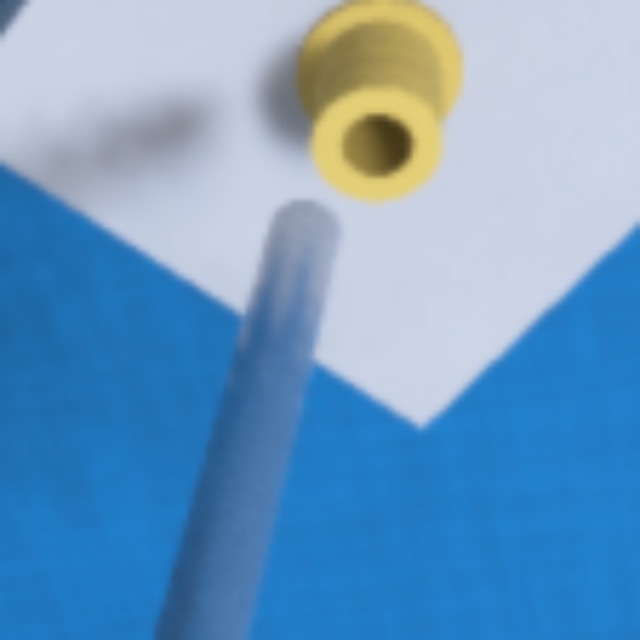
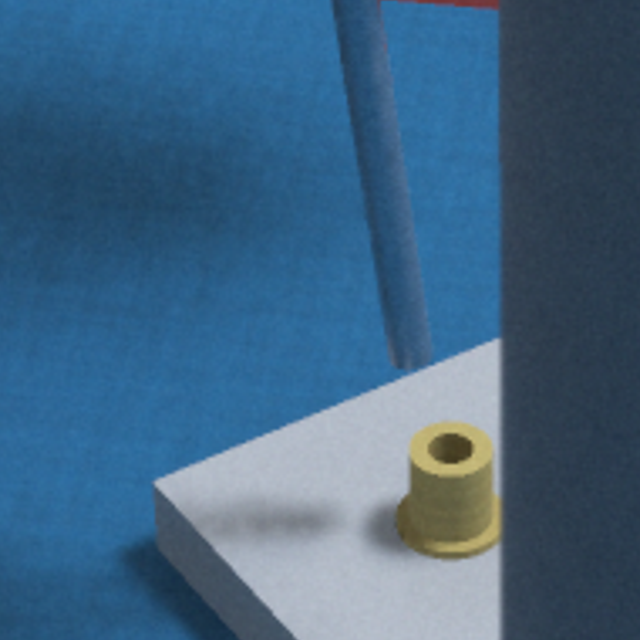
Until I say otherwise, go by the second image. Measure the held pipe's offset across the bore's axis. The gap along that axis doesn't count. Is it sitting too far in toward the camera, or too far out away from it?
Too far out away from it
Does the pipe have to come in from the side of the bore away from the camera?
Yes
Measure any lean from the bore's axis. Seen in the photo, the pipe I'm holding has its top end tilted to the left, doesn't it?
Yes
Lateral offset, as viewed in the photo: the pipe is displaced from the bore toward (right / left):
Left
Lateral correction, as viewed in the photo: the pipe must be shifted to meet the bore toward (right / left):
Right
